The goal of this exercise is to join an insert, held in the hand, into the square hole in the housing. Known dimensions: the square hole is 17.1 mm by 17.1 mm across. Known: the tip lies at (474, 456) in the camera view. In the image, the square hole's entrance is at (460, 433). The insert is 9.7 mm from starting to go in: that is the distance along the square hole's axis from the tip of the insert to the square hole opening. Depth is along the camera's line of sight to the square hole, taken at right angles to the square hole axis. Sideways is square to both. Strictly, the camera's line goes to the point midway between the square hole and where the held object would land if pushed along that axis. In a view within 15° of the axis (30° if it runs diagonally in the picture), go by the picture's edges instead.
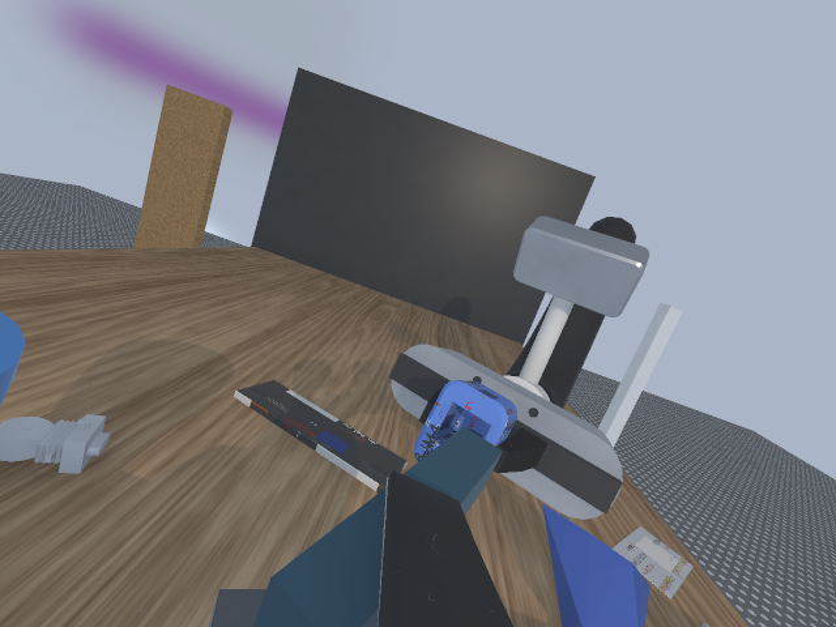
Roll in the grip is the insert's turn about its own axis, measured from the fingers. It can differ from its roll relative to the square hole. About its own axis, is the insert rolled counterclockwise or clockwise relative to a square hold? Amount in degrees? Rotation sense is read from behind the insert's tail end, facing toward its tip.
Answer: 0°

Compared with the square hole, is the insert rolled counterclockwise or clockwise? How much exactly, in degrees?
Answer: 0°

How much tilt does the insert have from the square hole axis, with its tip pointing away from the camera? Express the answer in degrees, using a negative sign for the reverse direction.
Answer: -10

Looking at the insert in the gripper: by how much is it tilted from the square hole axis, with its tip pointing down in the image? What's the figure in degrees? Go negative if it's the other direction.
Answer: -6

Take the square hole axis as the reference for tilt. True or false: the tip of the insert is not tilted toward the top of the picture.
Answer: False

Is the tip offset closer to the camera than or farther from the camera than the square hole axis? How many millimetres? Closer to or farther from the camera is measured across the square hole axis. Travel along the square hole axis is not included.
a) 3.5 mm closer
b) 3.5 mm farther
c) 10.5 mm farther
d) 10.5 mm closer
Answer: a
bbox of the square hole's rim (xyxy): [432, 402, 490, 465]
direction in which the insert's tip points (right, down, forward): [0.47, -0.02, 0.88]
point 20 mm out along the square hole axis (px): (444, 440)
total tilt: 12°
